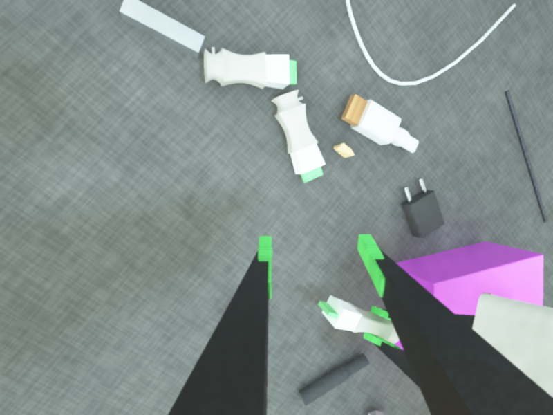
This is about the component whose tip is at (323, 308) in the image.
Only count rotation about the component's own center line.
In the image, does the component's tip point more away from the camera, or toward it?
Toward

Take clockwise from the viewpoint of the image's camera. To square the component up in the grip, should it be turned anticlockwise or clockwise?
Anticlockwise
